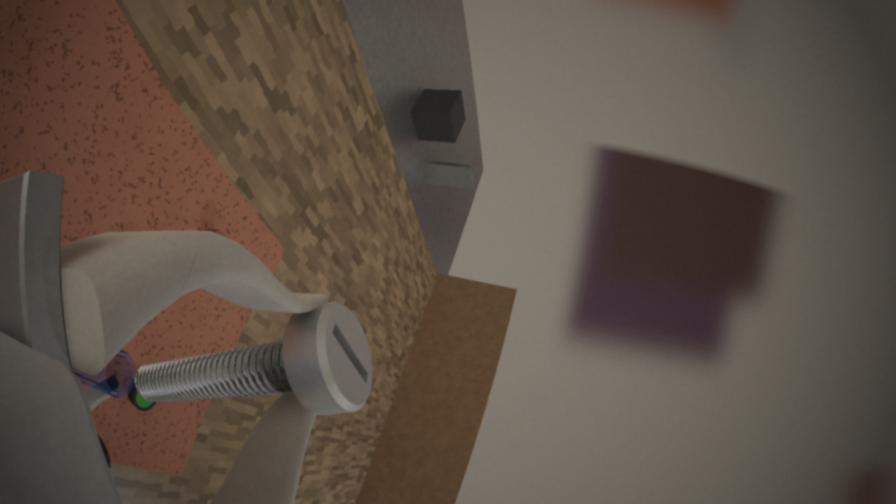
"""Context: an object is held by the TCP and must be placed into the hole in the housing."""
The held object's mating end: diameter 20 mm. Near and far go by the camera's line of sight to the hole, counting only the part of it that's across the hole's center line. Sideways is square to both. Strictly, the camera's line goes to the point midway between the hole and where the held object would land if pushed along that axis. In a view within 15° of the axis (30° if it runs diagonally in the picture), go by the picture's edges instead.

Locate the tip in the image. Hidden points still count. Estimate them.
(149, 382)

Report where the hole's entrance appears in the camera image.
(119, 373)

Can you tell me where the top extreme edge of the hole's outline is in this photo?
(122, 355)

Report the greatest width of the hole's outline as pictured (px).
37

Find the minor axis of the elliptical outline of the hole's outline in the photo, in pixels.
26

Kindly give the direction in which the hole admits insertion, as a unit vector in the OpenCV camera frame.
[-1.00, -0.01, 0.03]

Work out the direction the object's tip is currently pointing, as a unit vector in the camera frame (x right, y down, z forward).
[-0.96, 0.25, 0.13]

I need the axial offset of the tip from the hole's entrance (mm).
29.8

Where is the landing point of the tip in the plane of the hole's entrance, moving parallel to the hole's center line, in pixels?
(117, 372)

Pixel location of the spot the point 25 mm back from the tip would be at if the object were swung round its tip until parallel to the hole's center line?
(182, 391)

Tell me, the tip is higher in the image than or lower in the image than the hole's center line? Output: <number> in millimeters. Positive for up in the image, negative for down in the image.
+0.3

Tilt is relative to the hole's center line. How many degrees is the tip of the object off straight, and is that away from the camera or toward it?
12°, away from the camera

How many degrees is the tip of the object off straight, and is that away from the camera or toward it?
12°, away from the camera

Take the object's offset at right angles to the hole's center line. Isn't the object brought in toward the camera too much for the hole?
Yes

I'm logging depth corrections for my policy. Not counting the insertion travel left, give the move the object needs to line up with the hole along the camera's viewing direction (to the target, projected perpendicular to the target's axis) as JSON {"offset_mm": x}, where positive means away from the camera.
{"offset_mm": 1.7}

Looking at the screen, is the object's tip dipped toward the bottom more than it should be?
Yes

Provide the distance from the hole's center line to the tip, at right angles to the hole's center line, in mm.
1.8
